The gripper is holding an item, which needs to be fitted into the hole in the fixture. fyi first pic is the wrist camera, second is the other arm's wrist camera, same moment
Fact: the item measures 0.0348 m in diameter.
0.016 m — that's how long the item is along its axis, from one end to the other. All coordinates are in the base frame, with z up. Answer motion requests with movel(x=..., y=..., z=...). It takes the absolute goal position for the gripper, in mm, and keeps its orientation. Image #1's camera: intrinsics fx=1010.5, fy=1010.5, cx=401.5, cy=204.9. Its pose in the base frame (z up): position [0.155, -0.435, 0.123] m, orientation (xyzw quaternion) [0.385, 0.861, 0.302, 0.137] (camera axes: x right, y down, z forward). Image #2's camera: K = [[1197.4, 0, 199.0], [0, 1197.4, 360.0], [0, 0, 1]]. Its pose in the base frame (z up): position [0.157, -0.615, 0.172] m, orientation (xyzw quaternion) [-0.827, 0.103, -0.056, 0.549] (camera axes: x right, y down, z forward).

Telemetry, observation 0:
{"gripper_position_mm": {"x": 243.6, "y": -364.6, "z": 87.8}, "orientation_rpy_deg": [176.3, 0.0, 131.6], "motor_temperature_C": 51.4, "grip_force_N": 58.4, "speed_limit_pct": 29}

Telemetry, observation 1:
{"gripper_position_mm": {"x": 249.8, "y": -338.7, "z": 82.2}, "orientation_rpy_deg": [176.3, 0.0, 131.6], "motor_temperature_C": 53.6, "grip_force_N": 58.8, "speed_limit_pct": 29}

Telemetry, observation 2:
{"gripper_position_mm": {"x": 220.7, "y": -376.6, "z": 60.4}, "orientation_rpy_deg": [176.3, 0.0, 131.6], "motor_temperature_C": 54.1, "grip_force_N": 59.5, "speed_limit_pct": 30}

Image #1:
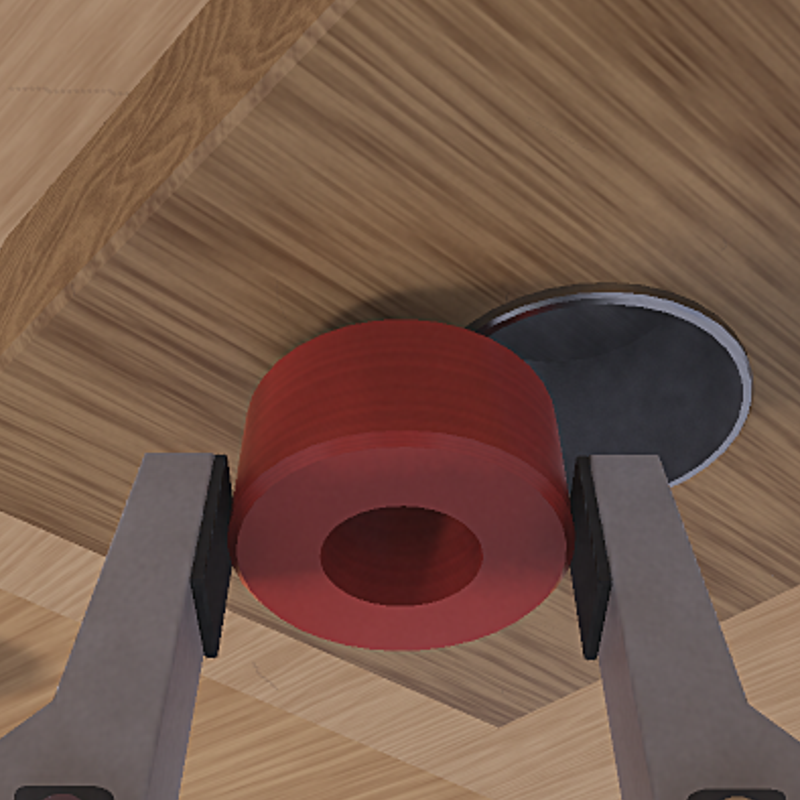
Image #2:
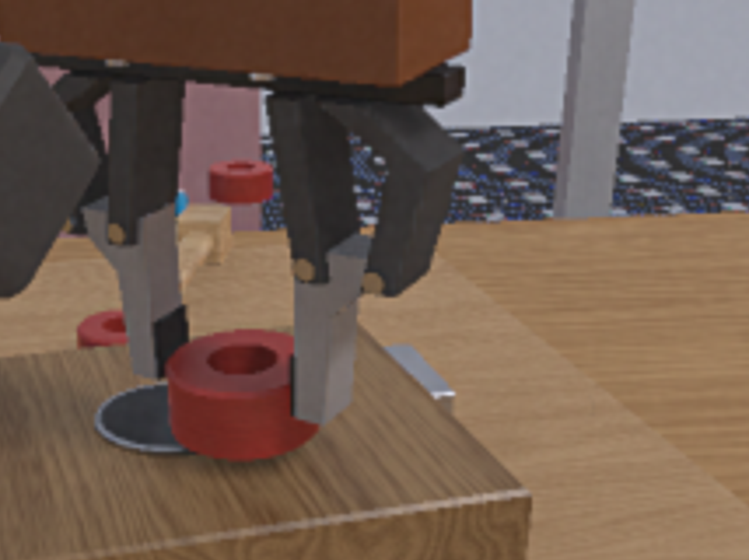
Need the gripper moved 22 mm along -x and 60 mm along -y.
movel(x=198.7, y=-436.6, z=60.4)
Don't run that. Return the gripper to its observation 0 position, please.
movel(x=243.6, y=-364.6, z=87.8)
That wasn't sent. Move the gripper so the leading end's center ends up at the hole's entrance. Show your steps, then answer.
Now at {"x": 220.7, "y": -376.6, "z": 60.4}
Move by {"x": -13.9, "y": 16.5, "z": -3.8}
x: 220.7 - 13.9 = 206.8
y: -376.6 + 16.5 = -360.1
z: 60.4 - 3.8 = 56.6
Answer: movel(x=206.8, y=-360.1, z=56.6)
